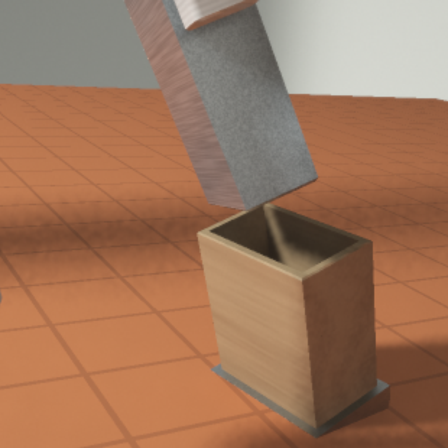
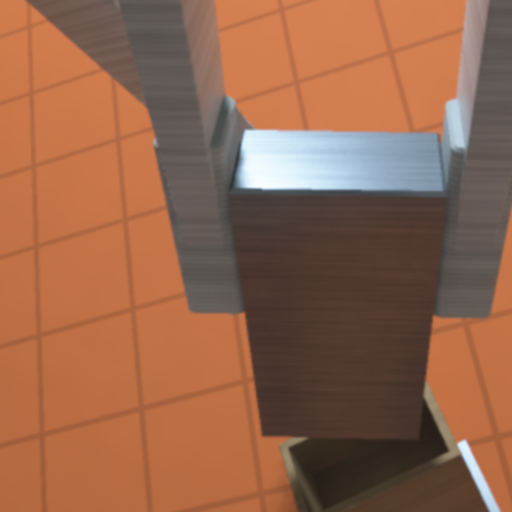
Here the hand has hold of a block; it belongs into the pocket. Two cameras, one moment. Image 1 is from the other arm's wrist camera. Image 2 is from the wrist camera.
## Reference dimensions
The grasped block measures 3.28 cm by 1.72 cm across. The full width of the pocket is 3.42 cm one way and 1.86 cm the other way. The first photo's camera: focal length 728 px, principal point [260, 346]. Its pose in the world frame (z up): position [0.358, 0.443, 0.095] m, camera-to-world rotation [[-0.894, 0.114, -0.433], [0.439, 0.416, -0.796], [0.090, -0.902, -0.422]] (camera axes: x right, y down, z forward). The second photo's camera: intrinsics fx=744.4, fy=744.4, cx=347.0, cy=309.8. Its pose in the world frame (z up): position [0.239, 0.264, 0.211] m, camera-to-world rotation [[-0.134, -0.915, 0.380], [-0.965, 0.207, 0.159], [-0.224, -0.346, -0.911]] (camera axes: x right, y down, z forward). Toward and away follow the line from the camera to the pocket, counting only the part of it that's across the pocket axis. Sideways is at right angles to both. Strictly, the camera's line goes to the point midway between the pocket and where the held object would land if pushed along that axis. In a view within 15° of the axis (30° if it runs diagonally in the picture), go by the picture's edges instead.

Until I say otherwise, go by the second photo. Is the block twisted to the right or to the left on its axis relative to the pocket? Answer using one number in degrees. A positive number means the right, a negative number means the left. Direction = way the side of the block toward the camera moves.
-19

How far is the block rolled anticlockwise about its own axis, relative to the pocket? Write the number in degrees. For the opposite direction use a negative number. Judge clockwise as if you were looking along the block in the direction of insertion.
-19

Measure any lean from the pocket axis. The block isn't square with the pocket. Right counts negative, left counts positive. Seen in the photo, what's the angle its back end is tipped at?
-20°

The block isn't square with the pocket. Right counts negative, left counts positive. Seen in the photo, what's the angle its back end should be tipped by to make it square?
20°

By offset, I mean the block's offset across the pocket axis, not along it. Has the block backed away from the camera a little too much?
Yes

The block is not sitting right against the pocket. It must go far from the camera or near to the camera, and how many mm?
Near to the camera, by 5 mm.
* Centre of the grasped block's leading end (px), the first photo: [259, 194]
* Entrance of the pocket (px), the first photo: [281, 235]
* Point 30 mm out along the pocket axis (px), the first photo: [267, 112]
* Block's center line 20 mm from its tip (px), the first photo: [226, 108]
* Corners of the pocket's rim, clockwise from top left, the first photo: [208, 231], [263, 204], [359, 240], [302, 272]
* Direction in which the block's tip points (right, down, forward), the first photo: [0.37, 0.87, 0.33]
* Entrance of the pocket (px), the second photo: [365, 449]
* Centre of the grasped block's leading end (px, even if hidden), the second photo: [341, 407]
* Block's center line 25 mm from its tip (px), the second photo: [340, 328]
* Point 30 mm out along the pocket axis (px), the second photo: [319, 386]
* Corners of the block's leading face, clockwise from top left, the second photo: [272, 377], [412, 380], [415, 439], [265, 435]
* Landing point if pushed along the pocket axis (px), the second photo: [359, 432]
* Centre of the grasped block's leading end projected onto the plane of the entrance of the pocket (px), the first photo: [266, 243]

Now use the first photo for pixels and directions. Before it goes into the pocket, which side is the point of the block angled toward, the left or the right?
It's angled toward the right.

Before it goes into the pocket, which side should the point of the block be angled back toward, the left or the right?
It should be angled back toward the left.
